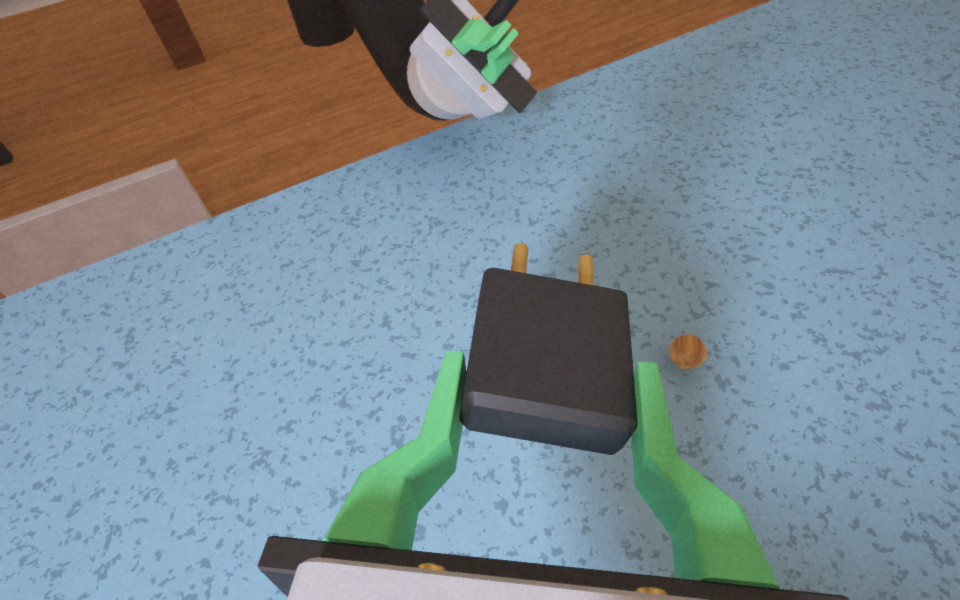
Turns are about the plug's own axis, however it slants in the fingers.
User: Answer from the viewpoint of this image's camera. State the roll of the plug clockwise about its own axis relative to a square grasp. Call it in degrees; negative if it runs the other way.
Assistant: 11
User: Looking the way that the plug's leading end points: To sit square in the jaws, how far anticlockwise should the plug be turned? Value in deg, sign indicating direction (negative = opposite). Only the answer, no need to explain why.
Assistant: 11
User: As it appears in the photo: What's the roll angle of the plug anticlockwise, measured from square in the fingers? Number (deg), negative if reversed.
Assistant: -11
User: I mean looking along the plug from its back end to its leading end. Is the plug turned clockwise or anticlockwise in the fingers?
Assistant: clockwise
